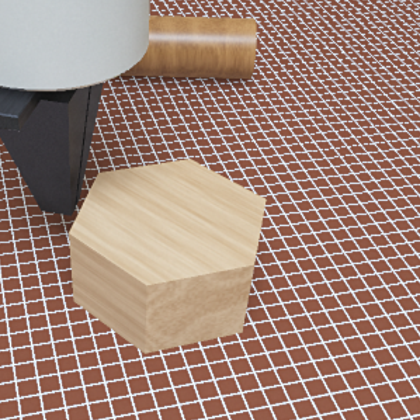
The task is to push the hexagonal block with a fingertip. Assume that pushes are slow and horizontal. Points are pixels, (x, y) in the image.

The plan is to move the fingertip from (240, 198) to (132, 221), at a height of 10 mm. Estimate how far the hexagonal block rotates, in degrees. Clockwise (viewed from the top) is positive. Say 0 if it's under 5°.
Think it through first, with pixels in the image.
In the image, it goes mostly left.
The center of mass is at (168, 250). Projected to the push's height, it's at (167, 267).
The push's line passes above the center of mass.
Pushing left, above the center of mass, turns it counterclockwise.
Answer: -43
